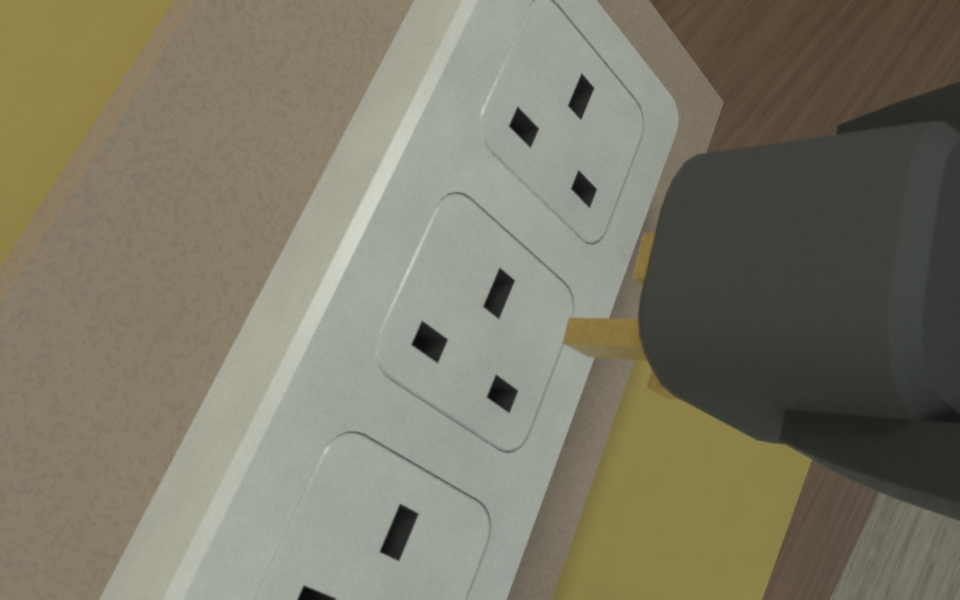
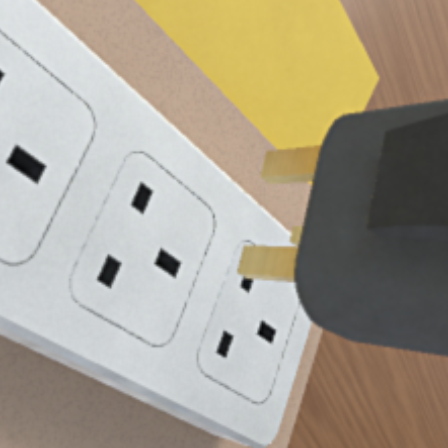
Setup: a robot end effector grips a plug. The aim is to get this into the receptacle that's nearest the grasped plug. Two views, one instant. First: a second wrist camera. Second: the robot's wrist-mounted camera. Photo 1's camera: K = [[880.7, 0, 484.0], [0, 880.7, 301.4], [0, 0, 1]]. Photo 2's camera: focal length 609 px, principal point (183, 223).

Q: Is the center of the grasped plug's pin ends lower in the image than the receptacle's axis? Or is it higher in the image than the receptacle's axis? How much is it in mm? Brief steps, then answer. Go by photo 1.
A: Tip at (632, 304), receptacle at (485, 326)
Gap along the axis ≈ 40.5 mm
Pushed straight in, it lands at (462, 303)
Its miss has a component of 22.5 px toward the top of the picture
Scale that way ≈ 5.13 px/mm
Offset = 22.5 / 5.13 = 4.4 mm
Answer: higher, 4.4 mm

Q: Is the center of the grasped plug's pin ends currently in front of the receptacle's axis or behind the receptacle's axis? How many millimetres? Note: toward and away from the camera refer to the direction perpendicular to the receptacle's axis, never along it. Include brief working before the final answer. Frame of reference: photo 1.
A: Photo 1: tip at (632, 304), receptacle at (485, 326)
Photo 2: tip at (280, 228), receptacle at (150, 250)
Let g be the gap along the axis, d the offset away from photo 1's camera, and s the offset downward in photo 1
s ≈ -4.4 mm
In photo 1 it looks 23.2 mm out along the axis: 0.69 g + 0.73 d + 0.01 s = 23.2
In photo 2 it looks -6.5 mm across the axis (down is positive): 1.0 d + 0.06 s = -6.5
Solving: g = 40.3 mm, d = -6.2 mm
Answer: in front, 6.2 mm

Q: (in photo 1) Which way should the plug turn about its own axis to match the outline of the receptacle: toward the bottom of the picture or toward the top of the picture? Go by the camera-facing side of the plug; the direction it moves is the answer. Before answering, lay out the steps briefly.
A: Across its tip, its midline runs from (616, 372) to (648, 237)
Matched to the receptacle, that would run from (609, 368) to (654, 243)
So it's rolled about 9° toward the bottom of the picture
Answer: up
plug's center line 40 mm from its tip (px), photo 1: (888, 305)
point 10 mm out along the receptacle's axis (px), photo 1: (522, 327)
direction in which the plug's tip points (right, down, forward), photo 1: [-0.69, 0.00, 0.73]
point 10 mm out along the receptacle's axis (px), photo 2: (175, 252)
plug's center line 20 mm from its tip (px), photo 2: (359, 229)
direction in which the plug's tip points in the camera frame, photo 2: [-0.69, 0.00, 0.72]
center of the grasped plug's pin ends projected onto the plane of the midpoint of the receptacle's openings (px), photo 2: (162, 227)
